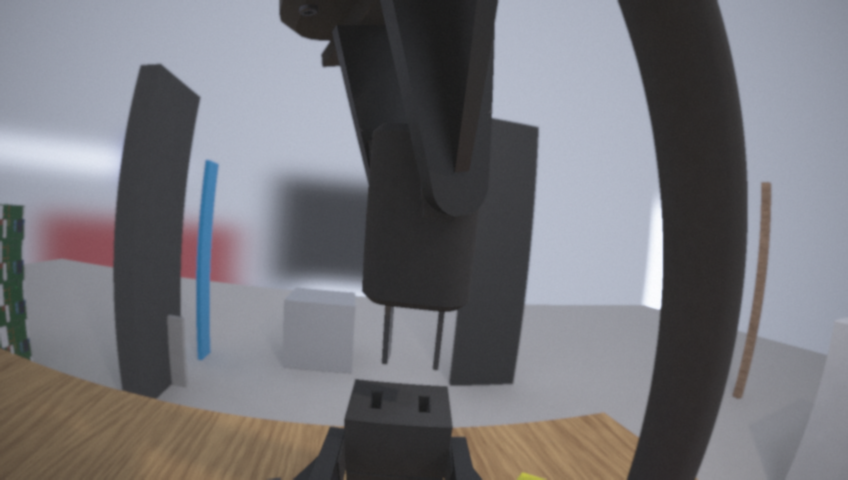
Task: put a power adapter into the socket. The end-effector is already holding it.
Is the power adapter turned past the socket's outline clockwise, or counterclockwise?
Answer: clockwise

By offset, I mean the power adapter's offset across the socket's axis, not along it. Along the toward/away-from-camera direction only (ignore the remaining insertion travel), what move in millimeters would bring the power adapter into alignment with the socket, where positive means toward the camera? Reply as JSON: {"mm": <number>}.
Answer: {"mm": 1.2}

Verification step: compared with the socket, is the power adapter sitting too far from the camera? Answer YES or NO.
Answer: YES

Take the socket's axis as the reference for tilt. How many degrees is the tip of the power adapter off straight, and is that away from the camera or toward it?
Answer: 2°, toward the camera

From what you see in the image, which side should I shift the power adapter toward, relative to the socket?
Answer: The left

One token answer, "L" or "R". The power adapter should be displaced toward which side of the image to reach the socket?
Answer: L

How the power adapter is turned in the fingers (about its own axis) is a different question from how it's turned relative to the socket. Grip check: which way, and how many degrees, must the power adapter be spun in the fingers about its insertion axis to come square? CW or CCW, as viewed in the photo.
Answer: CCW 29°

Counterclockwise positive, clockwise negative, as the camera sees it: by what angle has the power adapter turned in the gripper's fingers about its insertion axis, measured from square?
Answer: -29°

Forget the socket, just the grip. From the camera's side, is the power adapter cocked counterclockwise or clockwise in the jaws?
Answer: clockwise
